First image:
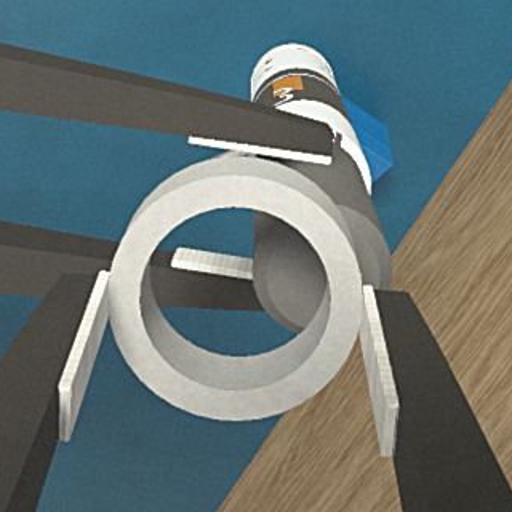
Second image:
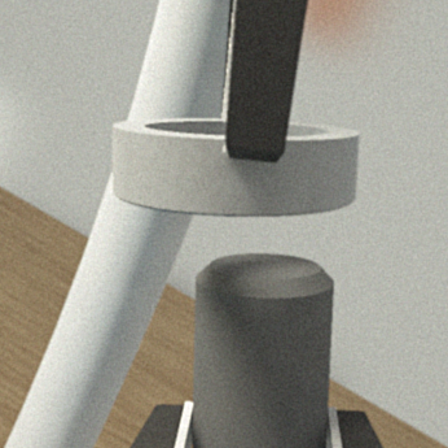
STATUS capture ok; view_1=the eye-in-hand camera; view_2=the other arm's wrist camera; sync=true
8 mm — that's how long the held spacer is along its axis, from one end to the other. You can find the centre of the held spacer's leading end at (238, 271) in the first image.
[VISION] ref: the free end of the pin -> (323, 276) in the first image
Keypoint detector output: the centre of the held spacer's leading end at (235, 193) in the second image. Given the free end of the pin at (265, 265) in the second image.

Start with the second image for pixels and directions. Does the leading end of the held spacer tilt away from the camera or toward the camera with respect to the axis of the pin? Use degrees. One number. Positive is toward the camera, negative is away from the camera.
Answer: -1
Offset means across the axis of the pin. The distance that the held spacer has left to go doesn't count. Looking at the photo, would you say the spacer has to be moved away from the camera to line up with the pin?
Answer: Yes
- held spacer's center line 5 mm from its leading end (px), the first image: (236, 288)
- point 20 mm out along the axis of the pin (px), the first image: (334, 345)
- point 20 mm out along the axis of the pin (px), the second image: (270, 124)
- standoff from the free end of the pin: 11.9 mm
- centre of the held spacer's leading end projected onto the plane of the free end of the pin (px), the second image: (232, 286)
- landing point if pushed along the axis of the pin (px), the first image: (240, 237)
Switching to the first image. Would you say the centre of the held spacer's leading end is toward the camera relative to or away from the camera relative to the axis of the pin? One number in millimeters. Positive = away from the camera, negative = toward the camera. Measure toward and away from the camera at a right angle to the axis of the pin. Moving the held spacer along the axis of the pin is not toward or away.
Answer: -6.4
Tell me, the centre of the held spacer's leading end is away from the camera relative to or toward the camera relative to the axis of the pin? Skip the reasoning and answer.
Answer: toward
